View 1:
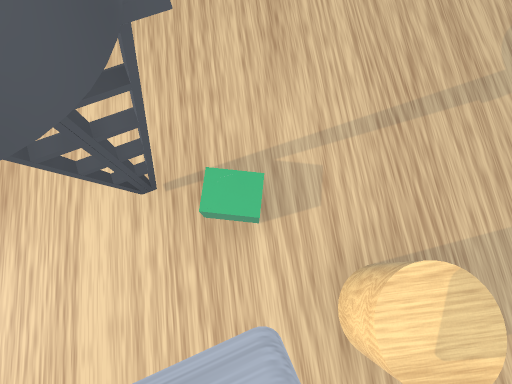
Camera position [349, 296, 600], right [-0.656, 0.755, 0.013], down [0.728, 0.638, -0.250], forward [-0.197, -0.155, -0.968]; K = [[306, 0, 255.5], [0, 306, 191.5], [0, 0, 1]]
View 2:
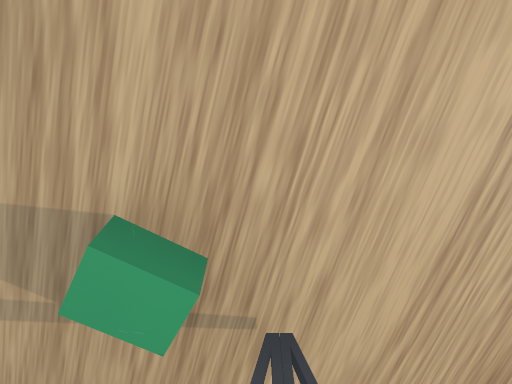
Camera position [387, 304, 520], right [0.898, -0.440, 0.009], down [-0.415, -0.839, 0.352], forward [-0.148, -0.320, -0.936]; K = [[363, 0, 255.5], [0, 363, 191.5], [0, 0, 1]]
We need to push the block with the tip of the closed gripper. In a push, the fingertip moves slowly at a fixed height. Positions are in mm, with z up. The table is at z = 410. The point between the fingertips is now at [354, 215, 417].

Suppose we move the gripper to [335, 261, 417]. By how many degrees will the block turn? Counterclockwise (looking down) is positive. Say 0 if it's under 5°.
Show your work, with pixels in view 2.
The push goes from [278, 338] to [167, 258].
In view 2, it goes mostly left.
The center of mass is at [138, 284]. Projected to the push's height, it's at [141, 278].
The push's line passes above the center of mass.
Pushing left, above the center of mass, turns it counterclockwise.
Answer: 34
